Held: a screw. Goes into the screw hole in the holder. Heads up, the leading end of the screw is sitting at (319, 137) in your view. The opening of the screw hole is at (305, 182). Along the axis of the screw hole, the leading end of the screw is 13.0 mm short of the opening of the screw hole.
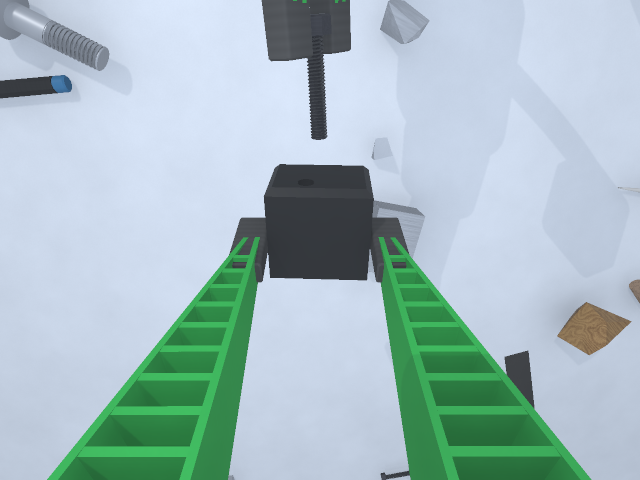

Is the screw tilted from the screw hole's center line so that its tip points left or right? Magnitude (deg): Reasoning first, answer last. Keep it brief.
Tip at (319, 137)
30 mm back along its center line: (313, 22)
If it were straight, that would be at (319, 22)
The difference has a component of 5.8 px left
At about 3.87 px/mm, that's 5.8 / 3.87 = 1.5 mm
Its rear end leans asin(1.5 / 30) = 3° that way, so its tip points right
Answer: Right, 3 degrees
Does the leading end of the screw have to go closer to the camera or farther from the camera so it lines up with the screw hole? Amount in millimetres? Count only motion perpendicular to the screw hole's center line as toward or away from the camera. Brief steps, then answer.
Tip at (319, 137), screw hole at (305, 182)
Gap along the axis ≈ 13.0 mm
Pushed straight in, it lands at (319, 178)
Its miss has a component of 3.9 px farther from the camera
Scale that way ≈ 1.25 px/mm
Offset = 3.9 / 1.25 = 3.1 mm
Answer: Closer, 3.1 mm
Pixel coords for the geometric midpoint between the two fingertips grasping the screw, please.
(313, 55)
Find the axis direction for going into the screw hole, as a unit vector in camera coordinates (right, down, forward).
[0.00, 0.85, 0.52]
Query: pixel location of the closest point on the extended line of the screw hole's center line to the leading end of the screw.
(305, 140)
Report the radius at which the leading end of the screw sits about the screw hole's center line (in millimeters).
5.2 mm
